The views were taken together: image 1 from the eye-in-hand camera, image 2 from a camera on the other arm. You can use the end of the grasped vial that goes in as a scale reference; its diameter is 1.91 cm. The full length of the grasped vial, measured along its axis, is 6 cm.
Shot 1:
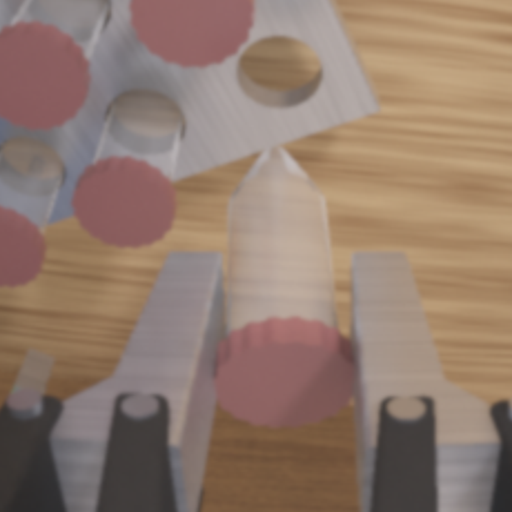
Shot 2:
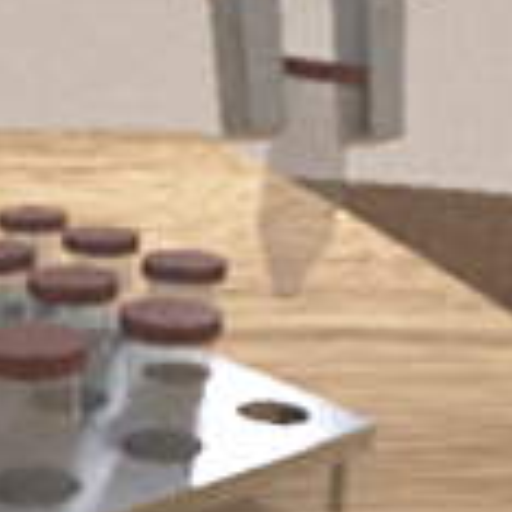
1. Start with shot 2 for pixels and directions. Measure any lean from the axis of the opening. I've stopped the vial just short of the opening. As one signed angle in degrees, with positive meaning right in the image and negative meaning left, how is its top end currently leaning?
3°
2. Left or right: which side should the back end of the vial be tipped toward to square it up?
Left
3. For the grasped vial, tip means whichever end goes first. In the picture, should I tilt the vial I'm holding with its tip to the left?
No
